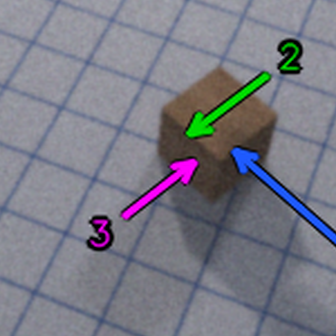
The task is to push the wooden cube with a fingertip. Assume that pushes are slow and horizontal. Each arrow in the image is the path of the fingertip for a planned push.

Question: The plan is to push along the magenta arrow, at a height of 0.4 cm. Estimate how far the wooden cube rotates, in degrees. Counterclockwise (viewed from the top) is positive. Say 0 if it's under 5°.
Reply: 0
